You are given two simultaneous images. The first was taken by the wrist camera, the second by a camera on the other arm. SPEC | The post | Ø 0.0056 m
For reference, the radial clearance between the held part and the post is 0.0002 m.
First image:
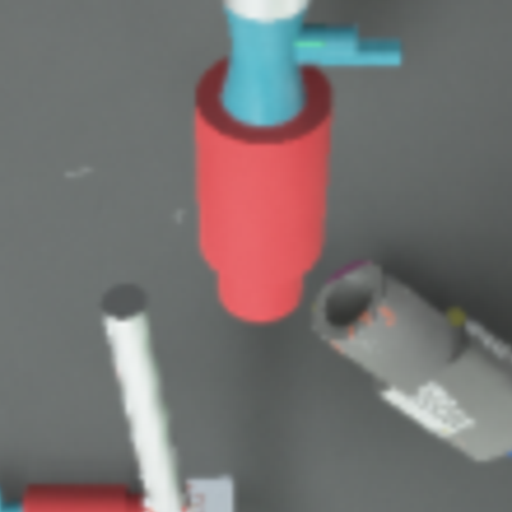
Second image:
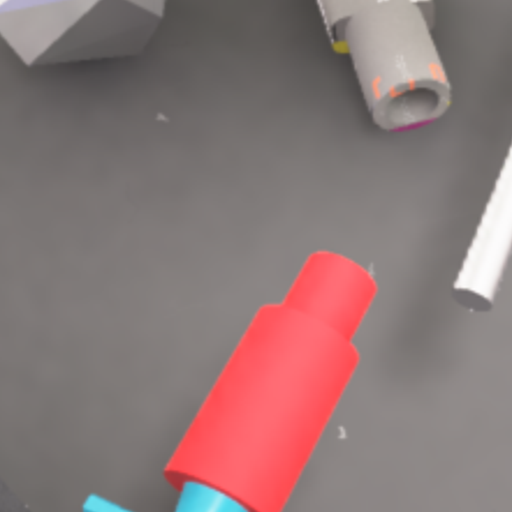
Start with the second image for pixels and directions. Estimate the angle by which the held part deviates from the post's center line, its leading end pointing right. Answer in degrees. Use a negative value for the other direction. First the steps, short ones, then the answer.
Leading end at [343, 273]
20 mm back along its center line: [266, 413]
If it were straight, that would be at [275, 415]
The difference has a component of 9.5 px left
At about 8.41 px/mm, that's 9.5 / 8.41 = 1.1 mm
Its back end leans asin(1.1 / 20) = 3° that way, so its leading end points right
=> 3

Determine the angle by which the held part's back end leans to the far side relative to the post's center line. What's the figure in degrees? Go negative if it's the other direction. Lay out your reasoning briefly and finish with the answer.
Leading end at [343, 273]
20 mm back along its center line: [266, 413]
If it were straight, that would be at [275, 415]
The difference has a component of 1.5 px to the far side
At about 2.69 px/mm, that's 1.5 / 2.69 = 0.6 mm
Its back end leans asin(0.6 / 20) = 2° that way, so its leading end points to the near side
=> 2
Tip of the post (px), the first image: [123, 302]
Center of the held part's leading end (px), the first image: [260, 289]
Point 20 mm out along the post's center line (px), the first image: [99, 191]
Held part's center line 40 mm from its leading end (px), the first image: [265, 25]
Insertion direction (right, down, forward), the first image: [0.08, 0.59, 0.80]
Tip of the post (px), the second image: [471, 299]
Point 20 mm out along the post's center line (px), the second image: [414, 445]
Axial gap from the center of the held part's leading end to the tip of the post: 2.5 mm
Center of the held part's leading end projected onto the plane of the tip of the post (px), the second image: [351, 257]
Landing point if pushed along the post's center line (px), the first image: [261, 302]

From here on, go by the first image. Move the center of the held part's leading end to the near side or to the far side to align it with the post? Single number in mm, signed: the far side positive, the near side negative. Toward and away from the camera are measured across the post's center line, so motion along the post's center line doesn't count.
3.1

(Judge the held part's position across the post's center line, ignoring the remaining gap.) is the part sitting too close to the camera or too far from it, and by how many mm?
too close to the camera, 3.1 mm
